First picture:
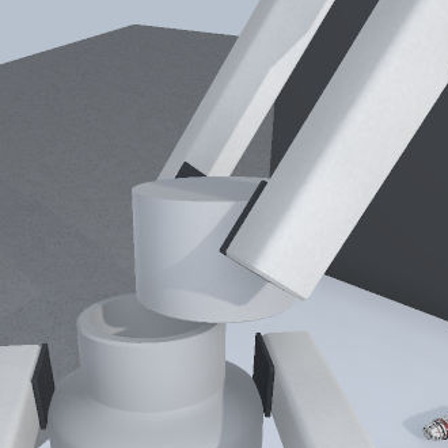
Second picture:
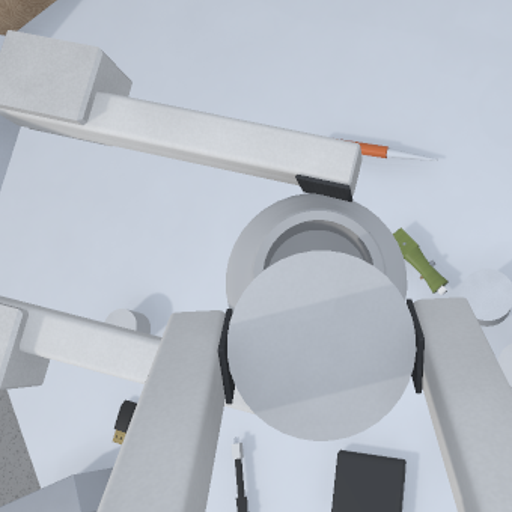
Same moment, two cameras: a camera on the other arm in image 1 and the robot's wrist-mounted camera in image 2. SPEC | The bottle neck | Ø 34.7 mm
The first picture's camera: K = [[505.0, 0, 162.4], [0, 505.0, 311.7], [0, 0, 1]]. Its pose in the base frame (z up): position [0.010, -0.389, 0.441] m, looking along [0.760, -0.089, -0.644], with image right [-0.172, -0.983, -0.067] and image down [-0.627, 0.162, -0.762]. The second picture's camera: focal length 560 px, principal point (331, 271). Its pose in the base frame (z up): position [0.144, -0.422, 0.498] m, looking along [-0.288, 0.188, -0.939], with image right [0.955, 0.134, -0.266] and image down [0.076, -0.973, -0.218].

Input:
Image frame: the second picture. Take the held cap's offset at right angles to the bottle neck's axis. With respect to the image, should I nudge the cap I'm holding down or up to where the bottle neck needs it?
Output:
up
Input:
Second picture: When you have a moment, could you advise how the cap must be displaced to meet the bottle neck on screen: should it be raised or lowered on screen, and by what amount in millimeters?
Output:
Raised, 16 mm
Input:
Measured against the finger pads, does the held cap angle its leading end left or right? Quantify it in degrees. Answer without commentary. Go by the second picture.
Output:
0°
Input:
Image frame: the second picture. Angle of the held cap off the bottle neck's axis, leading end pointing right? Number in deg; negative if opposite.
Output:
1
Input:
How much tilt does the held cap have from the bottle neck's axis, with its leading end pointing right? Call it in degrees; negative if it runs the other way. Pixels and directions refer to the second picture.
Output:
1
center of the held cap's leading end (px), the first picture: (215, 292)
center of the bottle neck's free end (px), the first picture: (150, 313)
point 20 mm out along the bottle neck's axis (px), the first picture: (146, 228)
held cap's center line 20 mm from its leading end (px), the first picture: (217, 208)
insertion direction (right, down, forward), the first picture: [0.04, 0.94, 0.35]
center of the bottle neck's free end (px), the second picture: (319, 275)
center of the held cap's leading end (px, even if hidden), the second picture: (321, 340)
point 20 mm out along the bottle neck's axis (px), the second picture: (321, 266)
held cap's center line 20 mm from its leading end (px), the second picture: (321, 343)
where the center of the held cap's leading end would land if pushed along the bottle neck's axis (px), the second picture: (320, 340)
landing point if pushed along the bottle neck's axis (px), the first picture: (215, 304)
